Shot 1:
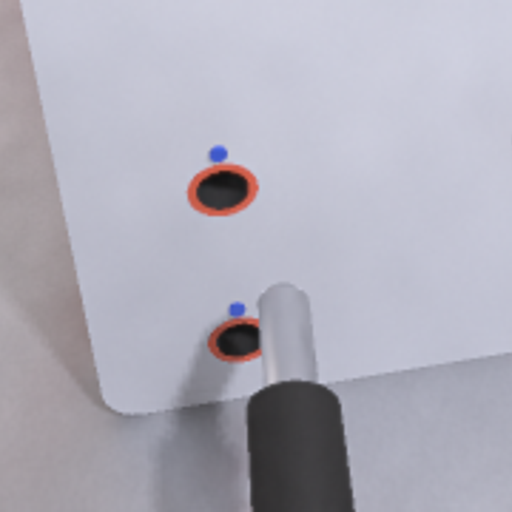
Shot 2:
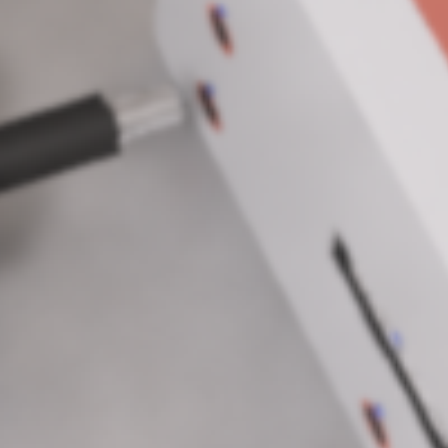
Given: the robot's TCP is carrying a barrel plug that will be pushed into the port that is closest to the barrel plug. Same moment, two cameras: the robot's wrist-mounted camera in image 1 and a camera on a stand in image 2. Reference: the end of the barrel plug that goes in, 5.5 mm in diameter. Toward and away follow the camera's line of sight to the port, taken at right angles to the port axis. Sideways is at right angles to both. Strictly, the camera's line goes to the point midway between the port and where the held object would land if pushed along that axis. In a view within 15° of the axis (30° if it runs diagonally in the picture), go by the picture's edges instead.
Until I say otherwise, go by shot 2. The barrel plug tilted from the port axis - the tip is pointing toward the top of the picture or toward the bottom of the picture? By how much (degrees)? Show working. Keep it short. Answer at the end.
Tip at (180, 99)
20 mm back along its center line: (49, 142)
If it were straight, that would be at (55, 152)
The difference has a component of 11.2 px toward the top of the picture
At about 7.31 px/mm, that's 11.2 / 7.31 = 1.5 mm
Its back end leans asin(1.5 / 20) = 4° that way, so its tip points toward the bottom of the picture
=> 4 degrees down
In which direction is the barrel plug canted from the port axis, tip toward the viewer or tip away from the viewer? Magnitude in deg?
3 degrees toward
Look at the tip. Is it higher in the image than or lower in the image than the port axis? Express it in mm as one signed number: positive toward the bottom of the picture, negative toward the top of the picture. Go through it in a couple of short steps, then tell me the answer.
Tip at (180, 99), port at (220, 29)
Gap along the axis ≈ 8.5 mm
Pushed straight in, it lands at (232, 77)
Its miss has a component of 49.4 px toward the bottom of the picture
Scale that way ≈ 7.23 px/mm
Offset = 49.4 / 7.23 = 6.8 mm
=> 6.8
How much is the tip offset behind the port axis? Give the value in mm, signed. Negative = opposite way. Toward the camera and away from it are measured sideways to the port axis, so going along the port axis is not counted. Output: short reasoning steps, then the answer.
Shot 2: tip at (180, 99), port at (220, 29)
Shot 1: tip at (282, 294), port at (222, 190)
Let g be the gap along the axis, d the offset away from shot 2's camera, and s the offset downward in shot 2
s ≈ 6.8 mm
In shot 2 it looks 9.2 mm out along the axis: 0.97 g + 0.25 d = 9.2
In shot 1 it looks 4.8 mm across the axis (right is positive): -0.39 d + 0.92 s = 4.8
Solving: g = 8.5 mm, d = 3.7 mm
=> 3.7
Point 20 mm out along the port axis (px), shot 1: (249, 379)
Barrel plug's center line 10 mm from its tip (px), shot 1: (292, 398)
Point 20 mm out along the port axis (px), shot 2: (95, 81)
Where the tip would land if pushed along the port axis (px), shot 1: (269, 222)
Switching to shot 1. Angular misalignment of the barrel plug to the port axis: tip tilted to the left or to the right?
Right
